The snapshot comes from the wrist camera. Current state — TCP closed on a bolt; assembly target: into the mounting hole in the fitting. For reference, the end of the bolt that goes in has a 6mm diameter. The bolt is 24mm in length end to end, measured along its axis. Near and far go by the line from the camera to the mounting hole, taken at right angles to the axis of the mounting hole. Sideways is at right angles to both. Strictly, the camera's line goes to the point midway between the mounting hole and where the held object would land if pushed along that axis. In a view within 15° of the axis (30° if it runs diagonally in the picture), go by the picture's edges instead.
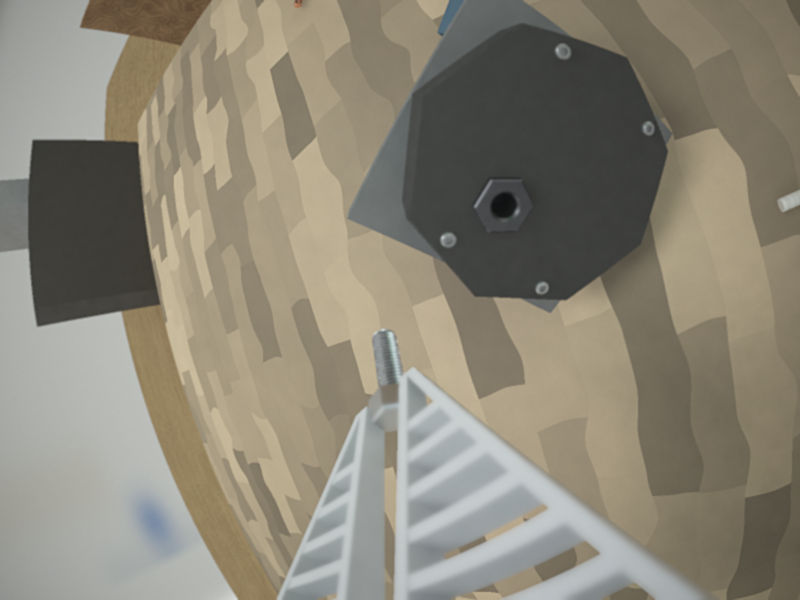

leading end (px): (383, 337)
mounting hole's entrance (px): (505, 206)
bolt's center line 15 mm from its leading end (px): (392, 385)
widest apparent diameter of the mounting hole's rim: 27 px
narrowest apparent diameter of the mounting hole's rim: 24 px
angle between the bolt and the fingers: 13.1°
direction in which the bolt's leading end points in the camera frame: [-0.15, -0.61, 0.78]
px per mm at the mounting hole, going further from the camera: 3.6
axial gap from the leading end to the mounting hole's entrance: 14.7 mm
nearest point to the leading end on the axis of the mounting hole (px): (527, 228)
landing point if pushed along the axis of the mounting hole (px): (381, 304)
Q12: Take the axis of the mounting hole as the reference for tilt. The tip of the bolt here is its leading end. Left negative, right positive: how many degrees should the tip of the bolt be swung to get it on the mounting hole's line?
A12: 1.8°
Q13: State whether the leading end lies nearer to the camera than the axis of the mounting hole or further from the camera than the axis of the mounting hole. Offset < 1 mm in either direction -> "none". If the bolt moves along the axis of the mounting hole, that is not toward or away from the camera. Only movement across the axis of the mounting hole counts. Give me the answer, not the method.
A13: further
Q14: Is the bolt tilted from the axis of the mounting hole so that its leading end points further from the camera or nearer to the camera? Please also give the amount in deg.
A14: 6.6° nearer
